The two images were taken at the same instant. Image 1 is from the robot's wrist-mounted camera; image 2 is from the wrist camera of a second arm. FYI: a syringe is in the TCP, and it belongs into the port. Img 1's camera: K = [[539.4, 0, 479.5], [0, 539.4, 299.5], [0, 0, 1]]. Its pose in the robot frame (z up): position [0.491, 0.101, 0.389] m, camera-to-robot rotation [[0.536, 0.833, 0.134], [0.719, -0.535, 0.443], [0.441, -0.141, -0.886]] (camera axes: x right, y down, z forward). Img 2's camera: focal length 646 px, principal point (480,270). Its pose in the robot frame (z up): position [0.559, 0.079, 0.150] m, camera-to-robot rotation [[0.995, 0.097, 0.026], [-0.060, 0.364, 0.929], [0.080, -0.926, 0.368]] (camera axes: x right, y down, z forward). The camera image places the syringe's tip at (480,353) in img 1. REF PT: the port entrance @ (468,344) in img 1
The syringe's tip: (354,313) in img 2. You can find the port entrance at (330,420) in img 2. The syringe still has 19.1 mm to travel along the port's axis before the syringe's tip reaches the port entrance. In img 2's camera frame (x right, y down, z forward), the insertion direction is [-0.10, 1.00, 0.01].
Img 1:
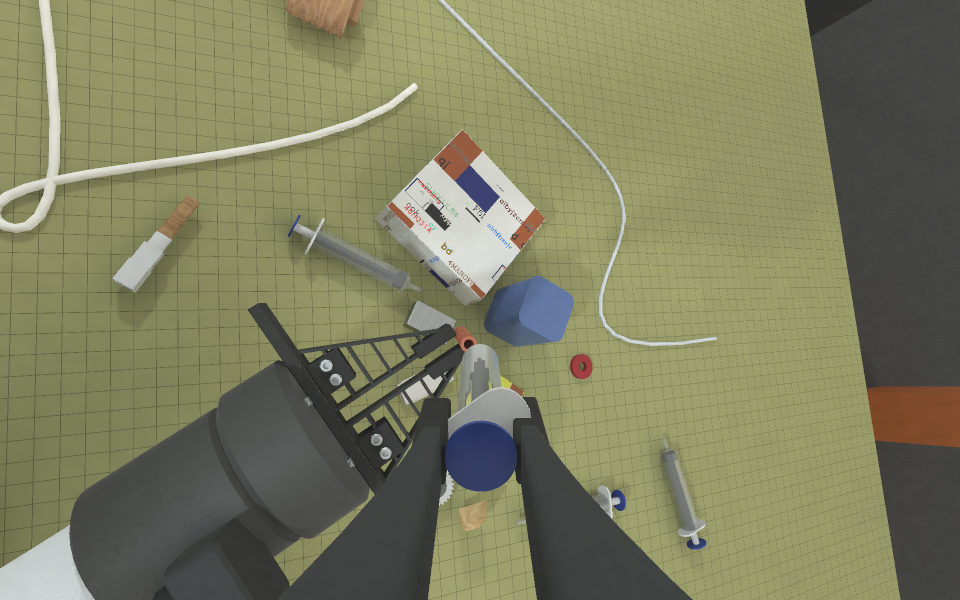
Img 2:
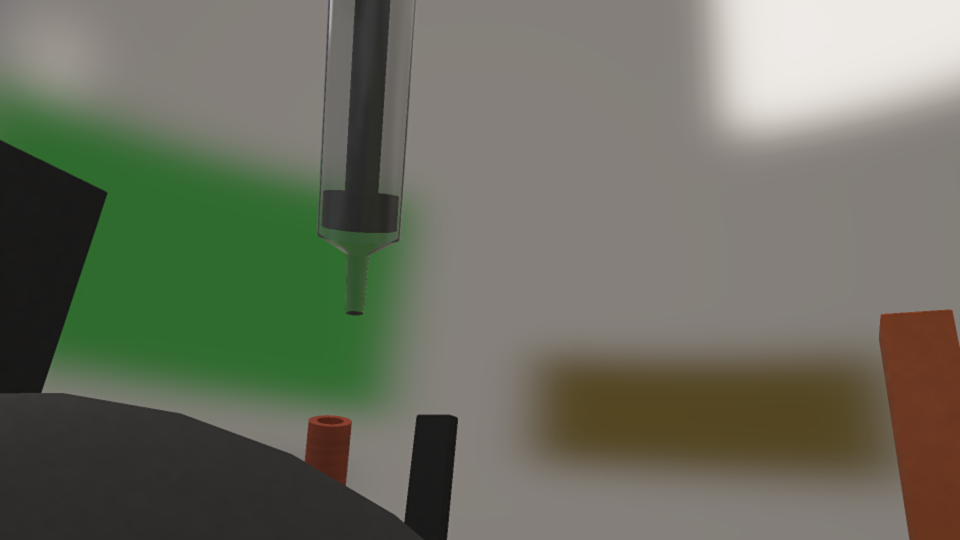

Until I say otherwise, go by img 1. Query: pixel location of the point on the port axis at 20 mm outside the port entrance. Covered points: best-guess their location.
(474,351)
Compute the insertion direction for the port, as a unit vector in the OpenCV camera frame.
[-0.13, -0.07, 0.99]
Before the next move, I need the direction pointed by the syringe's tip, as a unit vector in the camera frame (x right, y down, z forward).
[0.00, -0.15, 0.99]
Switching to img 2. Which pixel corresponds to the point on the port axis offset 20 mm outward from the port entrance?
(341,307)
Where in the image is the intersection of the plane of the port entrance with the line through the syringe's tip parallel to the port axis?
(344,419)
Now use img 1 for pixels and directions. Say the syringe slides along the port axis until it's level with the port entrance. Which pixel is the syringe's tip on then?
(474,346)
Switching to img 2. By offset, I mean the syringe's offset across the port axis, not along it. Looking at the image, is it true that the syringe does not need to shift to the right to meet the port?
Yes
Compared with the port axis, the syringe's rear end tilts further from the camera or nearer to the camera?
Nearer
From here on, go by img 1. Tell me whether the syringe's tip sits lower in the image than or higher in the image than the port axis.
Lower
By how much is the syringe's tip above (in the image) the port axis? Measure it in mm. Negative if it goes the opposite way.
-0.9
